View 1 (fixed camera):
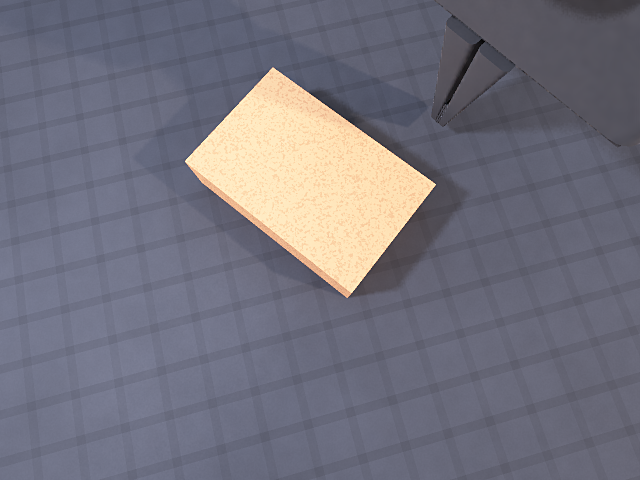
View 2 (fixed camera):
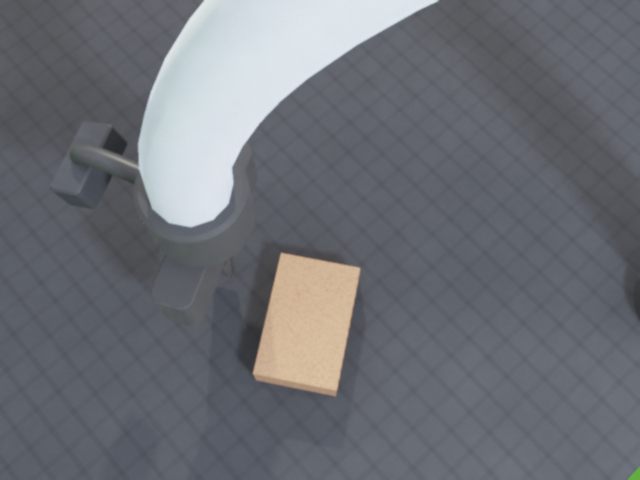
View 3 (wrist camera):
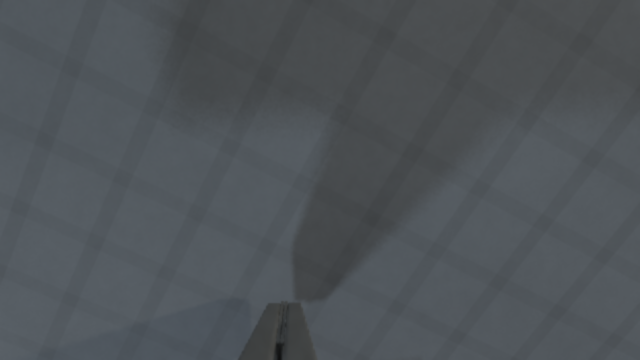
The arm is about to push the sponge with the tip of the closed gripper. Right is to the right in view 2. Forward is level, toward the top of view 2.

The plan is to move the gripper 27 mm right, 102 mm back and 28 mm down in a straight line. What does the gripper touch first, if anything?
The table
